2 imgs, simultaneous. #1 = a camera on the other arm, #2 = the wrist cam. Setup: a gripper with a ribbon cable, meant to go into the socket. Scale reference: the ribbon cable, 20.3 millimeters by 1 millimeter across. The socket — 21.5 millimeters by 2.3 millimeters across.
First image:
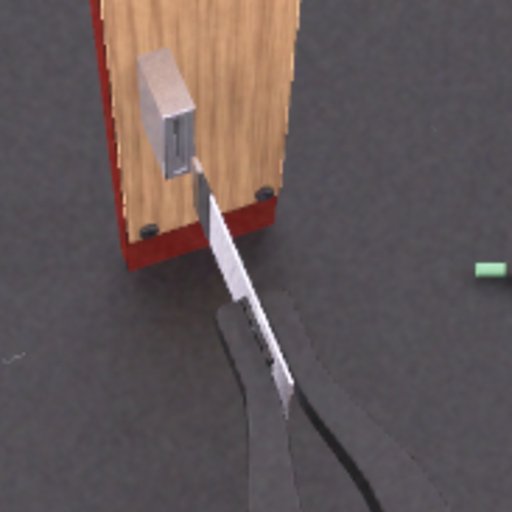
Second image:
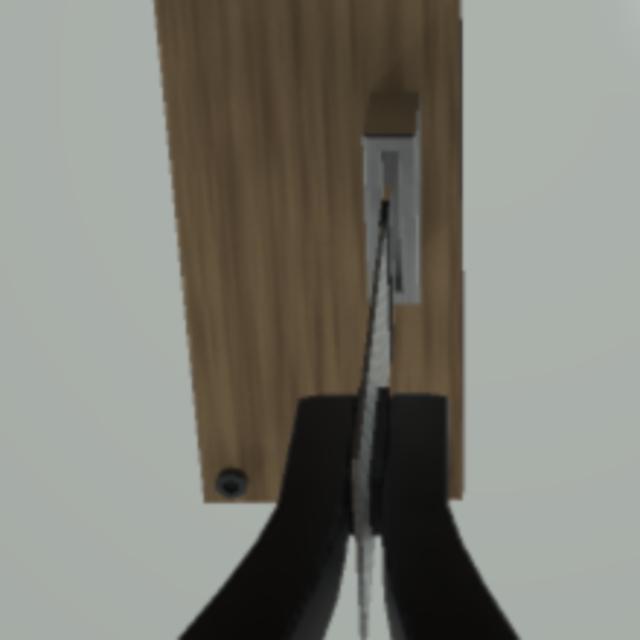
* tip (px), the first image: (194, 181)
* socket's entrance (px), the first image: (180, 146)
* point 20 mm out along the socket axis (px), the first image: (211, 220)
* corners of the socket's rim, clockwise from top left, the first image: (174, 121), (184, 117), (185, 169), (176, 172)
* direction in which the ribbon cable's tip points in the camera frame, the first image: [-0.33, -0.83, 0.46]
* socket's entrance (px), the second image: (391, 222)
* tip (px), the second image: (389, 255)
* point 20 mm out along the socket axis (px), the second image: (384, 296)
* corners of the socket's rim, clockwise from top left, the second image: (381, 152), (398, 152), (401, 289), (385, 290)
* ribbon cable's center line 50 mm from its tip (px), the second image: (362, 520)
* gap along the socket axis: 10 mm
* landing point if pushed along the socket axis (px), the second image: (392, 222)
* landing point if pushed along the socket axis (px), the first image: (179, 146)
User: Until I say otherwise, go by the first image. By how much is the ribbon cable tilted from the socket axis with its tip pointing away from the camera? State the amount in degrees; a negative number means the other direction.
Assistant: 0
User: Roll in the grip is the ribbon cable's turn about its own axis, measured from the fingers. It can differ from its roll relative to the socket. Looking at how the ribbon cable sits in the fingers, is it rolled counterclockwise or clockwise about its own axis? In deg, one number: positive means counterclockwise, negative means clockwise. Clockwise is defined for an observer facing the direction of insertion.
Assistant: 0
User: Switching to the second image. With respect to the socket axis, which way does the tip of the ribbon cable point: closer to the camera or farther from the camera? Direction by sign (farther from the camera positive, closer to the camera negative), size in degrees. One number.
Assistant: 0
